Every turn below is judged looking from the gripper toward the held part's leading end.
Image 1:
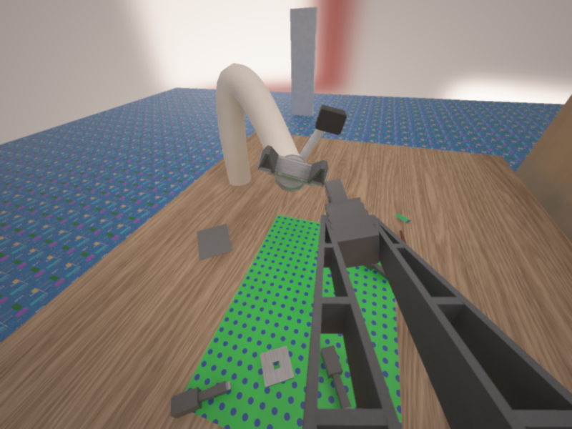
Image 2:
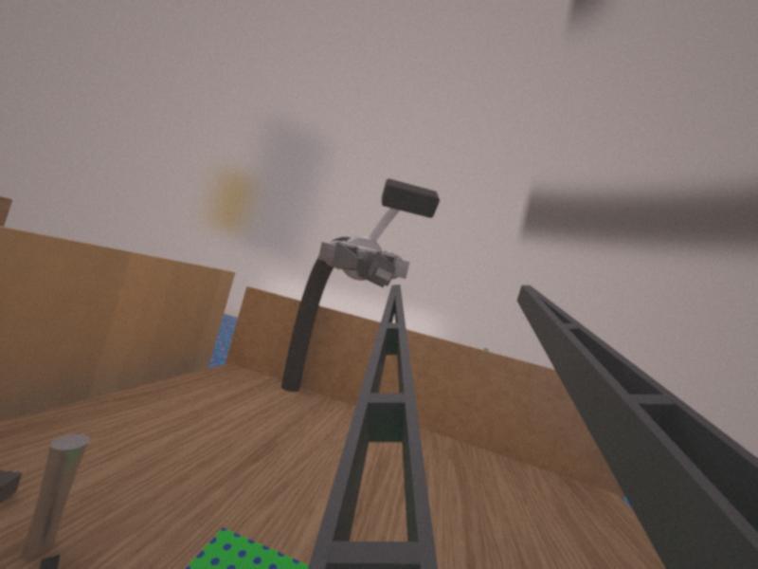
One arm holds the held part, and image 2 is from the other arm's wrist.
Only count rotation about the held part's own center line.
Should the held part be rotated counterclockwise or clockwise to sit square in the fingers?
Clockwise

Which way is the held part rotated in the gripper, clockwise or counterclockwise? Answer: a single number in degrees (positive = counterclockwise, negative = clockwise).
13

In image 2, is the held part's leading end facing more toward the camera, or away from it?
Toward
